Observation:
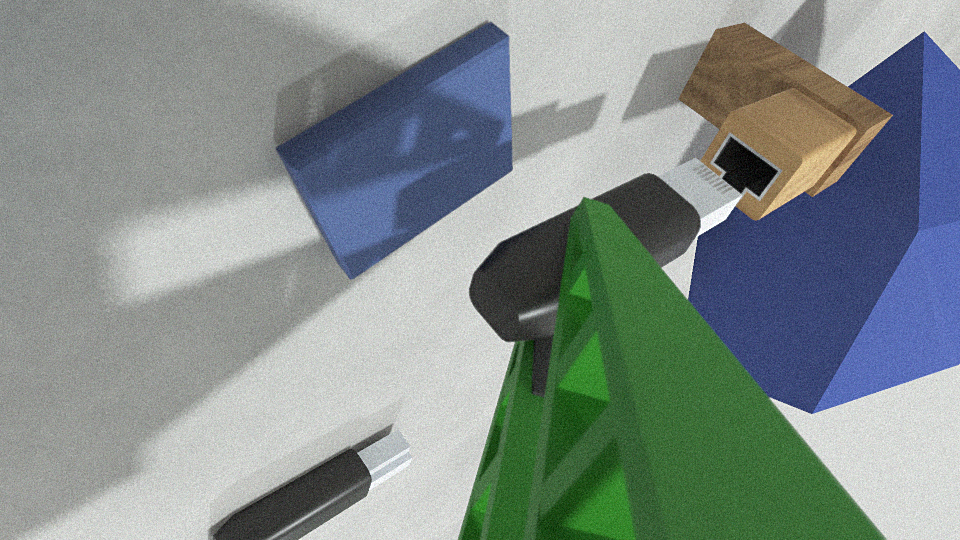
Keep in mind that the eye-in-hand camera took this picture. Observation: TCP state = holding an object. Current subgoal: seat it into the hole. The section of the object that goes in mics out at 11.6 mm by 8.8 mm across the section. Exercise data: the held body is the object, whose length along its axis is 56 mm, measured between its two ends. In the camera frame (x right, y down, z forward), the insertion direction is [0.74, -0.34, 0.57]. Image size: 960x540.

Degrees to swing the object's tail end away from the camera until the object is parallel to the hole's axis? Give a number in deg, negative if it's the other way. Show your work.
If it were straight, the object would be seen about 34° from end-on
It's seen about 38° from end-on
Its tail end leans 38 - 34 = 4° away from the camera, so its tip points towards the camera
So: -4
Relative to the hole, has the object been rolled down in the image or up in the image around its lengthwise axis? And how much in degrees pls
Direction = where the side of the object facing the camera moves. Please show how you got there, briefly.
Across its tip, its midline runs from (689, 170) to (734, 207)
Matched to the hole, that would run from (688, 170) to (734, 206)
So it's rolled about 1° down in the image
So: Down, 1°
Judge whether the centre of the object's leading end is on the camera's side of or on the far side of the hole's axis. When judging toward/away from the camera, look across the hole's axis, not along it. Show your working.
Tip at (711, 188), hole at (744, 166)
Gap along the axis ≈ 10.9 mm
Pushed straight in, it lands at (739, 173)
Its miss has a component of 7.8 px away from the camera
Scale that way ≈ 4.59 px/mm
Offset = 7.8 / 4.59 = 1.7 mm
So: Far side
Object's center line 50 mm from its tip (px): (521, 290)
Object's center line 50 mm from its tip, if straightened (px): (530, 280)
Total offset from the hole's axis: 1.9 mm
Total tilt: 4°
